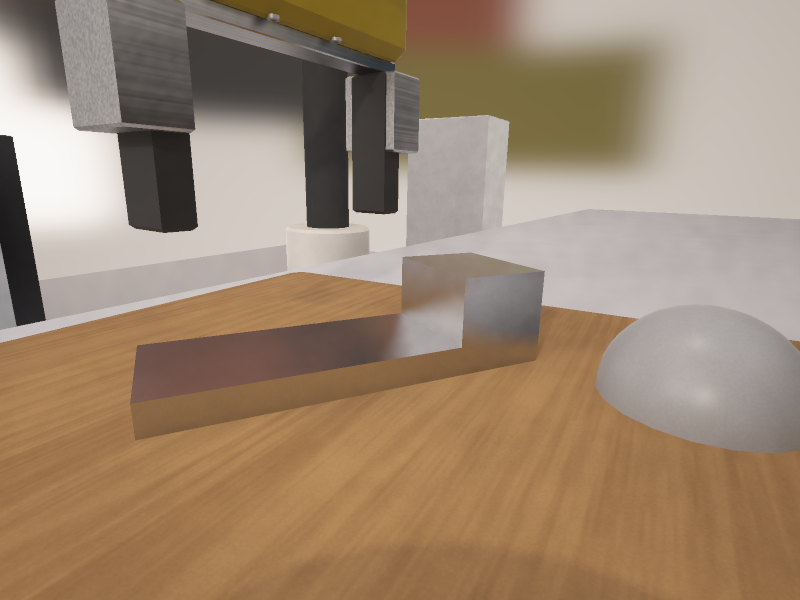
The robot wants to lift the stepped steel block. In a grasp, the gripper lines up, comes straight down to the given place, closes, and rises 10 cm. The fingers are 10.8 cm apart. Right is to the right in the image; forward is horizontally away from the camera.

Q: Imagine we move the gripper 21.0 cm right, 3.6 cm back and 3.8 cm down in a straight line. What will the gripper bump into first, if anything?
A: The dome
